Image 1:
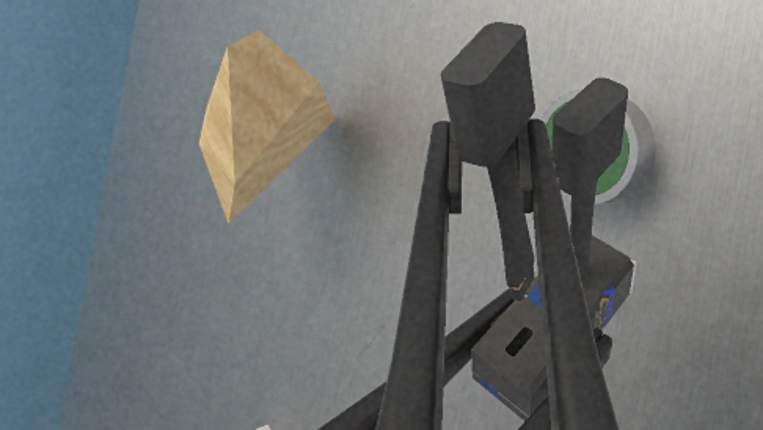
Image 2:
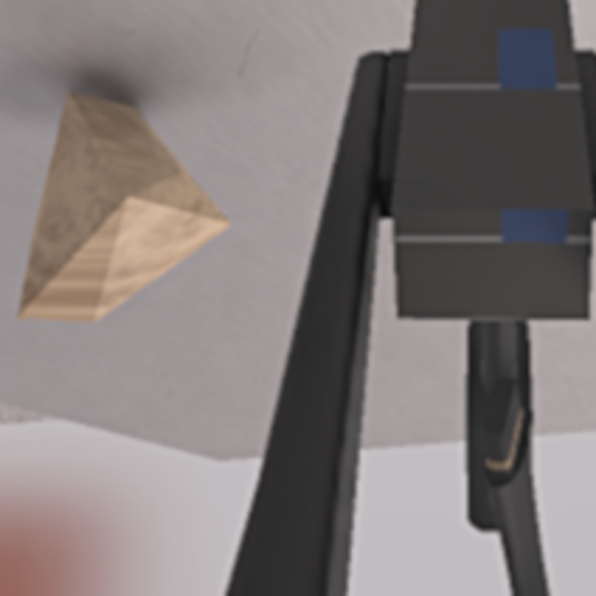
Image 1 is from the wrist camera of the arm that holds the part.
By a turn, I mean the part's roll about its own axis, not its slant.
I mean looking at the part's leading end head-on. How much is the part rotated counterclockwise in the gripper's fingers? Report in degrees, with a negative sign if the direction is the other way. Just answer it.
29
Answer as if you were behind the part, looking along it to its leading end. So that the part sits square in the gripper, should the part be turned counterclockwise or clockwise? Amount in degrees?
Counterclockwise, 29 degrees
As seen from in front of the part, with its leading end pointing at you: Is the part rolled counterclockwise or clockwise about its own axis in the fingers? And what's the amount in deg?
Counterclockwise, 29 degrees
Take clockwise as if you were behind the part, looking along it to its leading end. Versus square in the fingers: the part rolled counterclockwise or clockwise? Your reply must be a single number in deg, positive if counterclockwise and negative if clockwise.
-29
